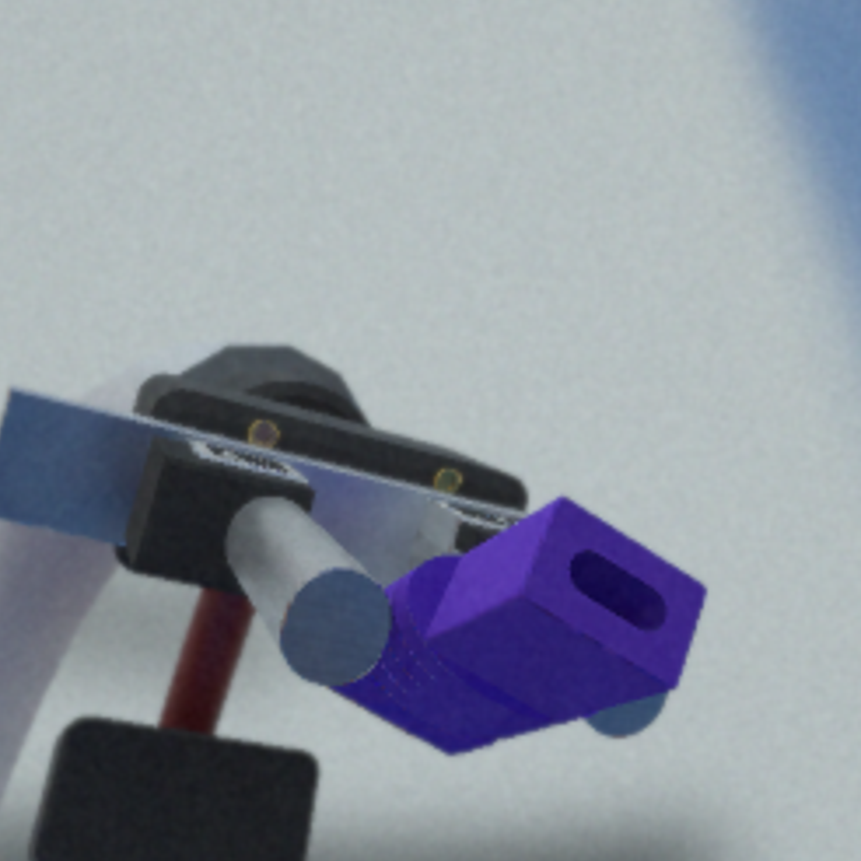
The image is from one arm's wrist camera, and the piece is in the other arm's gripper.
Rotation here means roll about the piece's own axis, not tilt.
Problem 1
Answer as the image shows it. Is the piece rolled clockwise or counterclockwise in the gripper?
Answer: clockwise

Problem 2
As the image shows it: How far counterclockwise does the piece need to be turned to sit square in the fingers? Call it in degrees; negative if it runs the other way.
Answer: 19
